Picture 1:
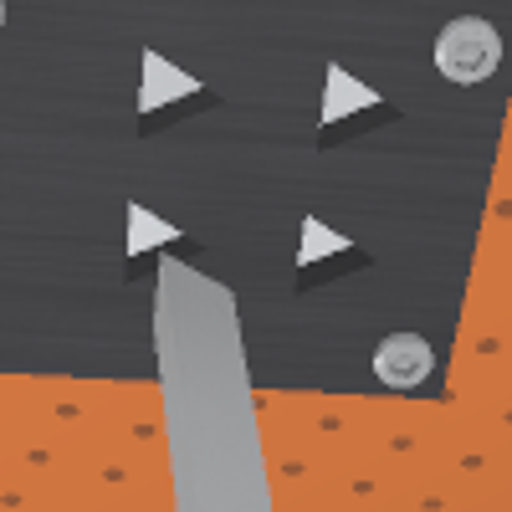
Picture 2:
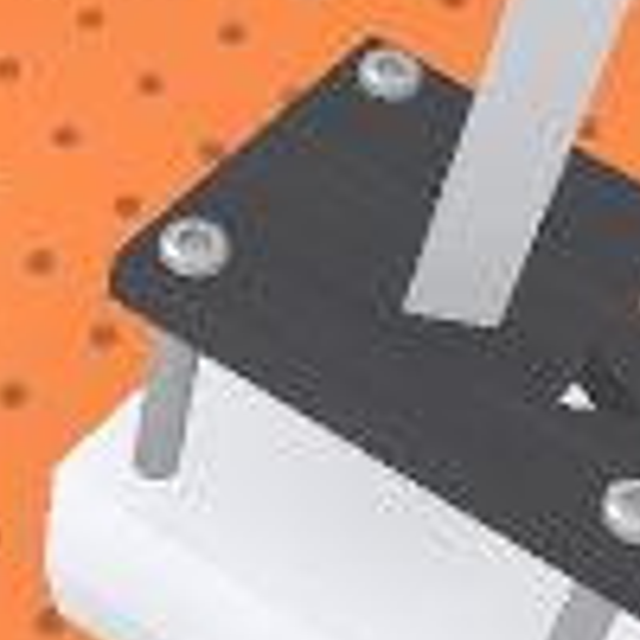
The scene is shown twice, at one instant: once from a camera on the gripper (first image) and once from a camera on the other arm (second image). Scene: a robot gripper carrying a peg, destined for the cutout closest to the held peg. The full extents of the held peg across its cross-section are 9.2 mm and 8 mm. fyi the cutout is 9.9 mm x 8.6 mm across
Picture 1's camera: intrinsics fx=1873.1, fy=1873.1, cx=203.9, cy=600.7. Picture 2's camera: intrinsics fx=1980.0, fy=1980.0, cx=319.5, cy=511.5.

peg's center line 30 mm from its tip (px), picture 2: (538, 61)
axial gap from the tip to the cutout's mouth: 3.1 mm

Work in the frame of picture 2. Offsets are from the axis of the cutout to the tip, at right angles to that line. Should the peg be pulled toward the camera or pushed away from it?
pushed
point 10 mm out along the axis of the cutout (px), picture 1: (157, 295)

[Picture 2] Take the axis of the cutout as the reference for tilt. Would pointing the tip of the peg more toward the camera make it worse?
No
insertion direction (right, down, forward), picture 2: [-0.18, 0.63, 0.76]
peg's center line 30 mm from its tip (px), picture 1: (209, 468)

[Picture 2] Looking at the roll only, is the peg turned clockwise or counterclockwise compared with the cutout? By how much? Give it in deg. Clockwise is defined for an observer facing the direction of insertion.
counterclockwise, 0.1 deg
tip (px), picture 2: (449, 300)
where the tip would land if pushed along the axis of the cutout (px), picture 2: (441, 323)
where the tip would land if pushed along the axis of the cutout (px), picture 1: (181, 272)
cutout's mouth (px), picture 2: (430, 291)
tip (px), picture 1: (182, 287)
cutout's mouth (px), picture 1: (154, 246)
